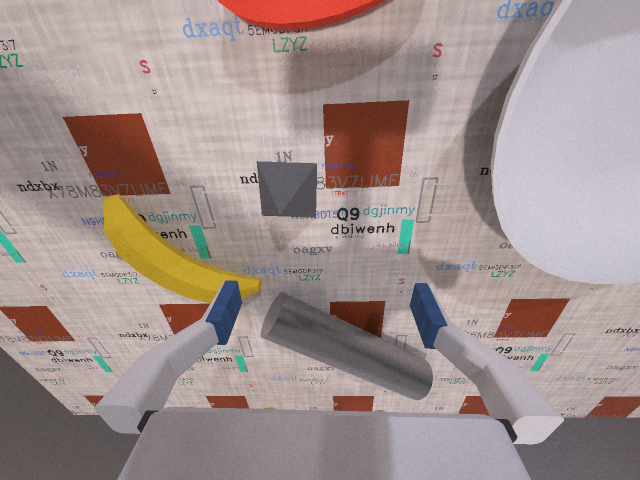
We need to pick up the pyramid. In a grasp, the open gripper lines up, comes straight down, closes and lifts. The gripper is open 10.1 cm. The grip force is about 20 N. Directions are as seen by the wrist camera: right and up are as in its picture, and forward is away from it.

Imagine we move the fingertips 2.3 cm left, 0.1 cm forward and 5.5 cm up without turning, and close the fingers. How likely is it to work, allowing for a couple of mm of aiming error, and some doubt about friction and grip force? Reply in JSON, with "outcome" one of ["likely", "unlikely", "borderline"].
{"outcome": "borderline"}
